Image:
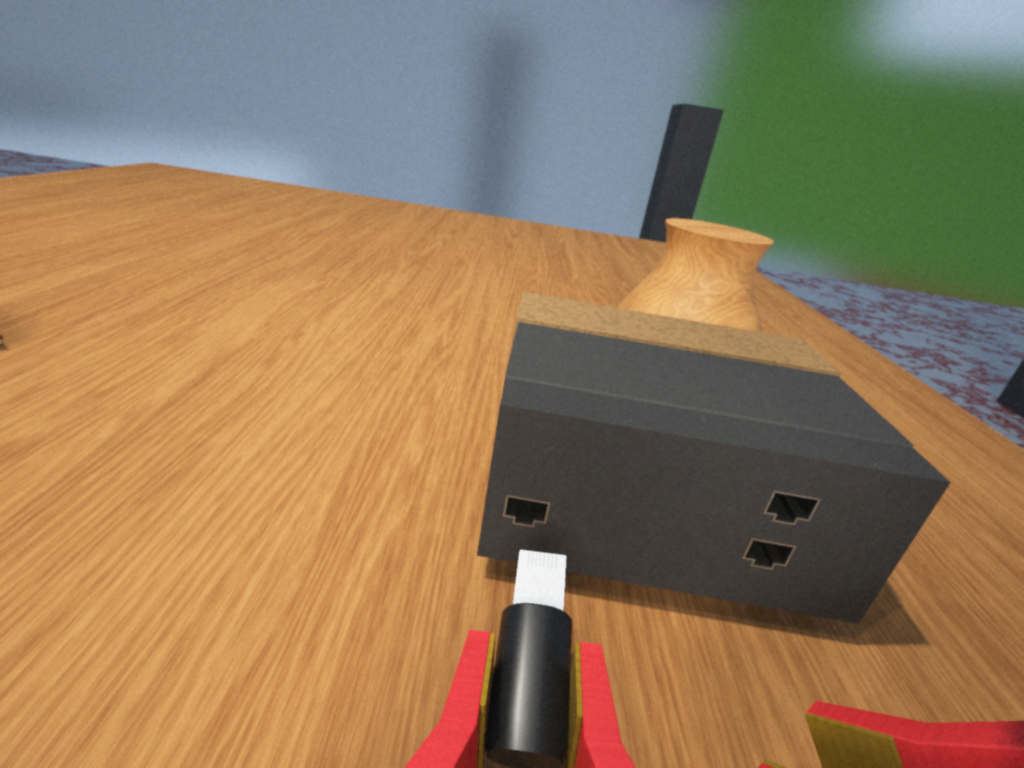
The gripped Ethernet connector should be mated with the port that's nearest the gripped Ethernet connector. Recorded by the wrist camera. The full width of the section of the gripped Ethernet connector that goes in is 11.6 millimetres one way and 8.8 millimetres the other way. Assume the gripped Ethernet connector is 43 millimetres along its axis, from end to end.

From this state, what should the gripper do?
Tilt the gripped Ethernet connector's rear end 15.0 degrees towards the camera, pivoting on its tip. Twist it 5.3 degrees clockwise, as seen from its rear end. Move the gripped Ethernet connector 5.5 mm left and 4.7 mm away from the camera. Then push it straight in.
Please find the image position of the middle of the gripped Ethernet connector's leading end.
x=542, y=559
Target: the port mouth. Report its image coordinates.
x=526, y=509
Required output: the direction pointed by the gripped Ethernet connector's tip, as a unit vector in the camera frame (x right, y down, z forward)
[0.12, -0.65, 0.75]
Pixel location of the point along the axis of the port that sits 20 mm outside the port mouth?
x=521, y=558
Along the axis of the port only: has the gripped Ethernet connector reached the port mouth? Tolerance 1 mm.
no
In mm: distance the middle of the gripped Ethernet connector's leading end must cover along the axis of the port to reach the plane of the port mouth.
24.4 mm
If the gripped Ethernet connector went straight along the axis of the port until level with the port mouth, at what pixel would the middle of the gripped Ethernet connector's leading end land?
x=545, y=498
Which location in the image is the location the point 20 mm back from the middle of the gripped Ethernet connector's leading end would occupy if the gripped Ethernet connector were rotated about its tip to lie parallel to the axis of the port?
x=538, y=625
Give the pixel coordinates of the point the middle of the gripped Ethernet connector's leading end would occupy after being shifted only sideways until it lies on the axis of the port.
x=519, y=570
